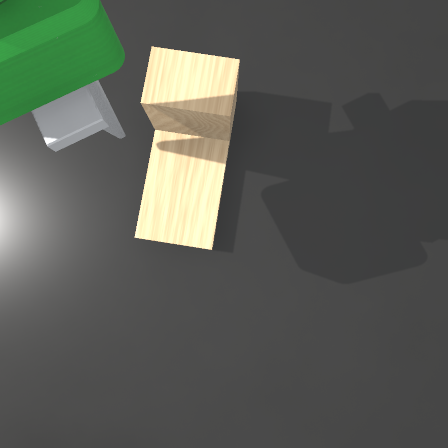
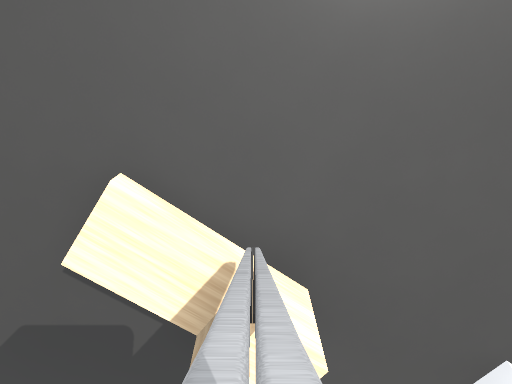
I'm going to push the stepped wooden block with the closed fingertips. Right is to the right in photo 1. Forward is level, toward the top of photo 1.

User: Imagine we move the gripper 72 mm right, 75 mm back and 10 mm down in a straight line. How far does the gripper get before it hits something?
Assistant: All the way
